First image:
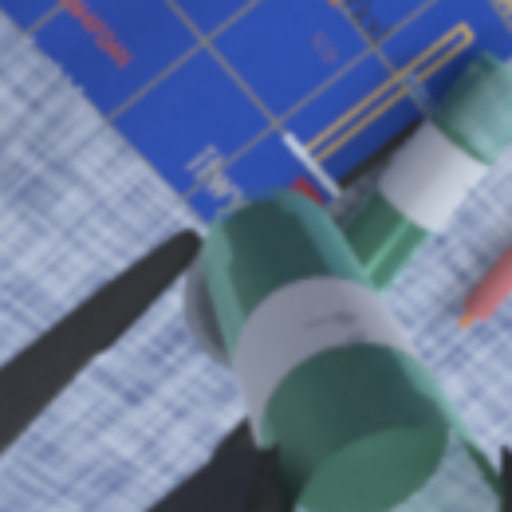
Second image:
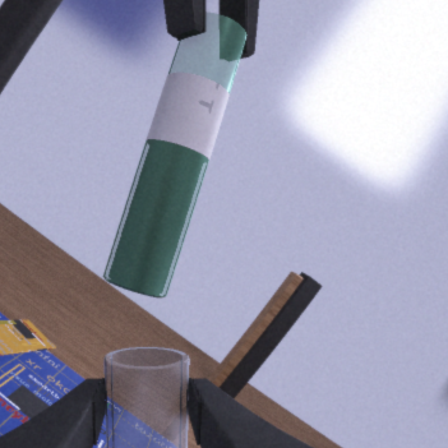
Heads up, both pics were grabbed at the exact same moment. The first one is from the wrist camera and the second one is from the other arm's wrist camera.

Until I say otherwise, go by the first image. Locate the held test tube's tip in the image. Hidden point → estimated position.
(270, 253)
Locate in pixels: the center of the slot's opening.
(259, 300)
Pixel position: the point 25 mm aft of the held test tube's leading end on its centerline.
(288, 292)
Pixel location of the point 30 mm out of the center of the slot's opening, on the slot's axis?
(243, 317)
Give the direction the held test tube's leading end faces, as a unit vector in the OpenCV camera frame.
[-0.21, -0.17, 0.96]
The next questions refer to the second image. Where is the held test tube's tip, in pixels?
(134, 288)
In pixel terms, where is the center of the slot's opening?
(146, 356)
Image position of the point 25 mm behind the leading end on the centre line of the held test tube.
(152, 229)
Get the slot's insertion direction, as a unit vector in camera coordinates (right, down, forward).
[0.00, 1.00, 0.06]
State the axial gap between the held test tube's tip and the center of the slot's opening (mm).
26
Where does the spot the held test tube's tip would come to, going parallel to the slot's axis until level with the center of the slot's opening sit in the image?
(134, 349)
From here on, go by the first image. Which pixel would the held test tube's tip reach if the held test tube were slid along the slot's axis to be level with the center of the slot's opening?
(281, 243)
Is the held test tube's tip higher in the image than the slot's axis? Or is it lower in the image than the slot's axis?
Higher
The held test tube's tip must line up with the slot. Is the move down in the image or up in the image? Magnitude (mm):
12 mm down
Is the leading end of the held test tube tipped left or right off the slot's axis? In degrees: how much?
13° left
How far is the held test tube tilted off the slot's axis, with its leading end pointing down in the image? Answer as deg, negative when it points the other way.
-12
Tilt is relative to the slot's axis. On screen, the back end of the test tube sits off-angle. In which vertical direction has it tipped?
Down
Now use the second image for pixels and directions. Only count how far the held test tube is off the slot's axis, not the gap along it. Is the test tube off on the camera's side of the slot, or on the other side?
the other side
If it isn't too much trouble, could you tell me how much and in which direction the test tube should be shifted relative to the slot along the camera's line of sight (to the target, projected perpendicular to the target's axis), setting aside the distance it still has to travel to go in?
12 mm toward the camera
